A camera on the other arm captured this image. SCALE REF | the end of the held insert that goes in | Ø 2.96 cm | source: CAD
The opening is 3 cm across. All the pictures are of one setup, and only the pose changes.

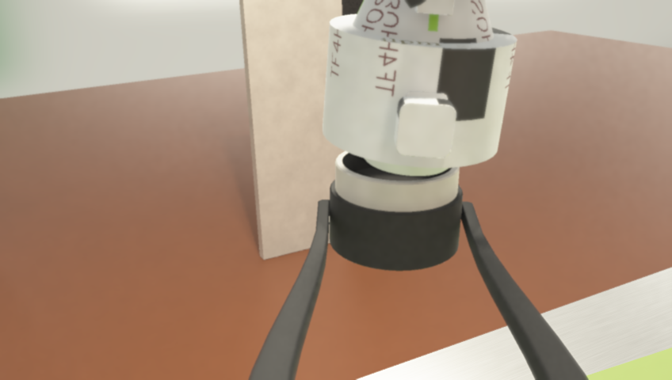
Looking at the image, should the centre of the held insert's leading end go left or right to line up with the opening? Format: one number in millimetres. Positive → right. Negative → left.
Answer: -2

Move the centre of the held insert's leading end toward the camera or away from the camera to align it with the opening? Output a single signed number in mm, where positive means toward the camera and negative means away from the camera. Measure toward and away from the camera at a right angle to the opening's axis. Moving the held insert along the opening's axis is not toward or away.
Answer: -6

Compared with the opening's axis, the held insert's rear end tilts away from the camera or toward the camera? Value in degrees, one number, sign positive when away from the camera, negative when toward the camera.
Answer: -1
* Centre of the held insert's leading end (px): [406, 160]
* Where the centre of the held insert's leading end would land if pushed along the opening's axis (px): [405, 169]
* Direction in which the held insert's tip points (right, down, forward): [-0.07, 0.92, 0.39]

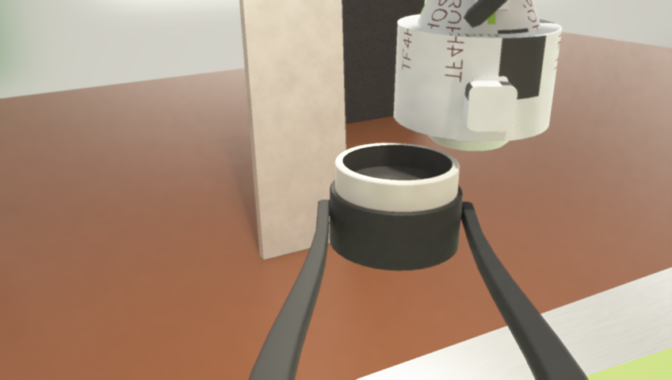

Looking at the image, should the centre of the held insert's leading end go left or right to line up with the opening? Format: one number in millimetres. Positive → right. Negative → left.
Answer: -20

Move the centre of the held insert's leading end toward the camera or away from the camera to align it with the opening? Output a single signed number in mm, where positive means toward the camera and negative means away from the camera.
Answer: 23

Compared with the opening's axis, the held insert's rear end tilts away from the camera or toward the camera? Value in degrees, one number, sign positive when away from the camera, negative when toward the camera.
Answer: -1
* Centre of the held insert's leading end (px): [468, 139]
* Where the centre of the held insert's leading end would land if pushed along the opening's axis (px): [467, 140]
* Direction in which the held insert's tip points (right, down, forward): [-0.01, 0.92, 0.38]
